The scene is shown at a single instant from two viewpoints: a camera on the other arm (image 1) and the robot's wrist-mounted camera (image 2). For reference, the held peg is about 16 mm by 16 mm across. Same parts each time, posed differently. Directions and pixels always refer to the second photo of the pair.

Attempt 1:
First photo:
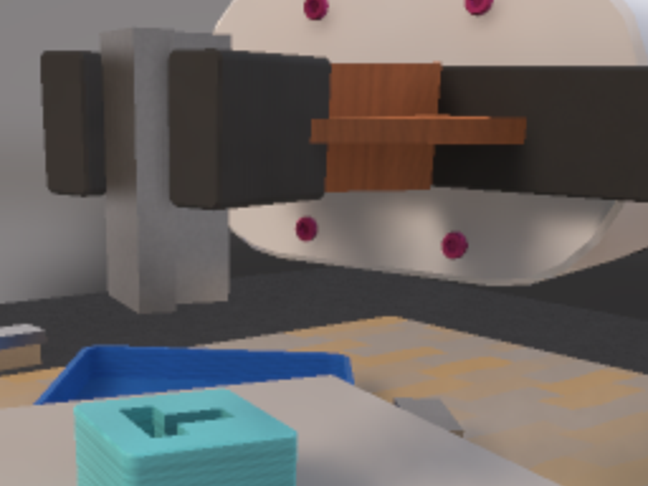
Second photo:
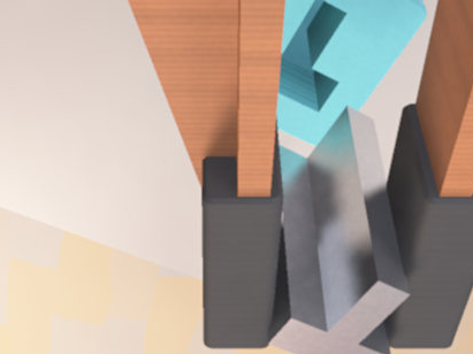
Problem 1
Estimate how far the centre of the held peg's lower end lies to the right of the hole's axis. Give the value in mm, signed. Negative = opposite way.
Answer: 2
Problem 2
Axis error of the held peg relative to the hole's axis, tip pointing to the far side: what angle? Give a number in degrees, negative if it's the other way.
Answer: 0
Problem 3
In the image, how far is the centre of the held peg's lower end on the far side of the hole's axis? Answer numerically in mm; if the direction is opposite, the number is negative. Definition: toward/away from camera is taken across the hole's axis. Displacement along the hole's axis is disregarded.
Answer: 6
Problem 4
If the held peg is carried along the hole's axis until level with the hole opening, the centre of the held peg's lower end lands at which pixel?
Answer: (318, 80)
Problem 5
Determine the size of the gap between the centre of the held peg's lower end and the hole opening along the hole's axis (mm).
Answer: 20 mm

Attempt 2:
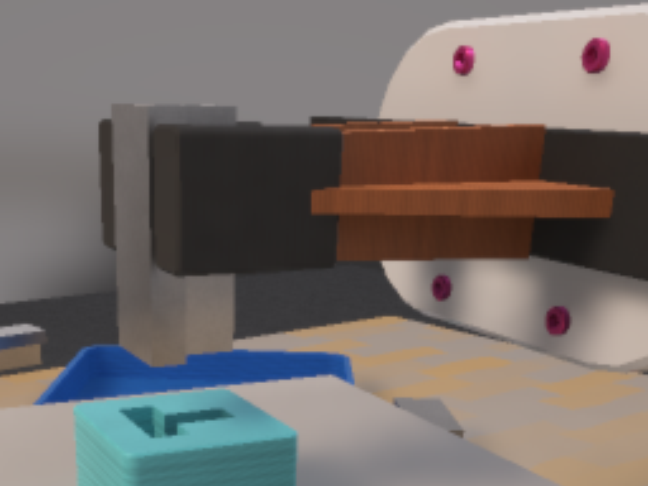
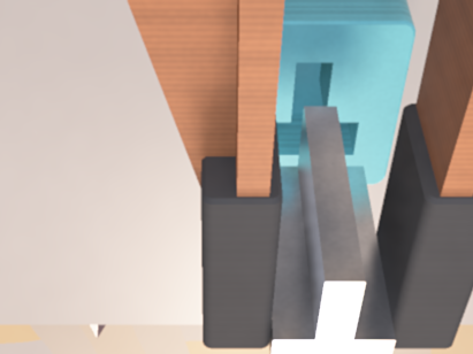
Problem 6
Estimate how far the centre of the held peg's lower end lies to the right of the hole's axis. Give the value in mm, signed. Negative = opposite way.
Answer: 0
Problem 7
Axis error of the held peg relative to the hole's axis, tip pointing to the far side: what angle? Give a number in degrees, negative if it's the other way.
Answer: 0
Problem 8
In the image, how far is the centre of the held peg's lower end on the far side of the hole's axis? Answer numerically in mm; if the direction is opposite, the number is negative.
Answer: 0
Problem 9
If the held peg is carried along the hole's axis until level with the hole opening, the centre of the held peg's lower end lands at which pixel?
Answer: (309, 111)
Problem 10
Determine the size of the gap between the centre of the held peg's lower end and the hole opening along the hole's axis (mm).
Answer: 11 mm

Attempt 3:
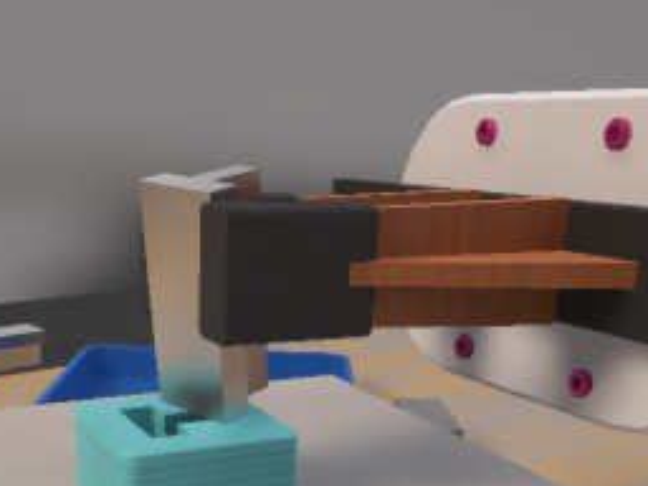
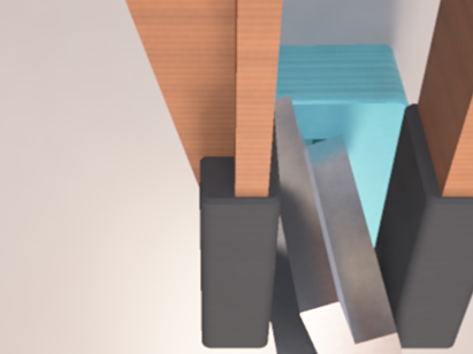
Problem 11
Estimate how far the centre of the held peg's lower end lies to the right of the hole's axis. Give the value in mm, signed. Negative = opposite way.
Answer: -1
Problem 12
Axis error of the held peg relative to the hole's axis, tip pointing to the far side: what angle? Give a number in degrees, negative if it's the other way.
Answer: -8
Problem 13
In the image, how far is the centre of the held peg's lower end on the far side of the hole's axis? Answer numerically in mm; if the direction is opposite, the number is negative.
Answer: -10
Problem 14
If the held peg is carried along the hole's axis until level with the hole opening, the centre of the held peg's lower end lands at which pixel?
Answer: (286, 133)
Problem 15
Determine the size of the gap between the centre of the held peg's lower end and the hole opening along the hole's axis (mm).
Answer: 2 mm

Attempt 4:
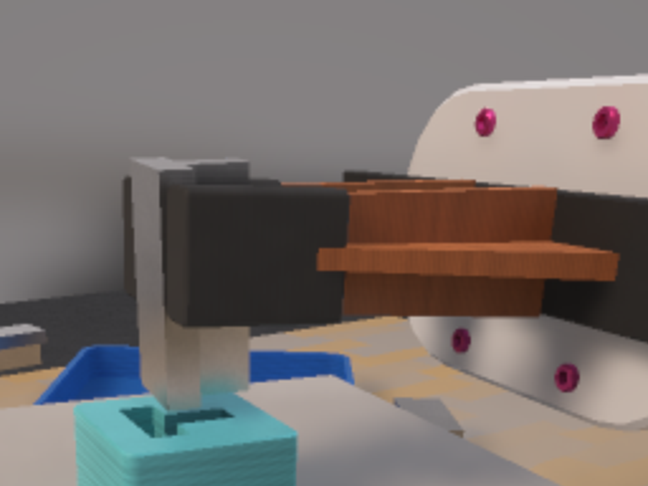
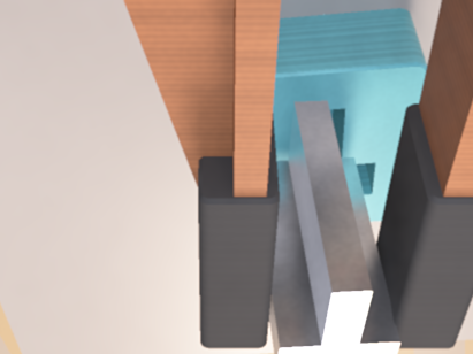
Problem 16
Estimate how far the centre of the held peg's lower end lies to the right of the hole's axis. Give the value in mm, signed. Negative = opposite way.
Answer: -3
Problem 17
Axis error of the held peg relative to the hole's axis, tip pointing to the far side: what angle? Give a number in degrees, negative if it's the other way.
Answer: -3
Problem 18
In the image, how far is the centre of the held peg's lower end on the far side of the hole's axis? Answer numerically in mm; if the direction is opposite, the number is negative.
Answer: -5
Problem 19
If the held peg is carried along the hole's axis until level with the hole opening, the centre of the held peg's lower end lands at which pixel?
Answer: (303, 133)
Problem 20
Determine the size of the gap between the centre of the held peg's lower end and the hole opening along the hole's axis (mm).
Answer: 3 mm
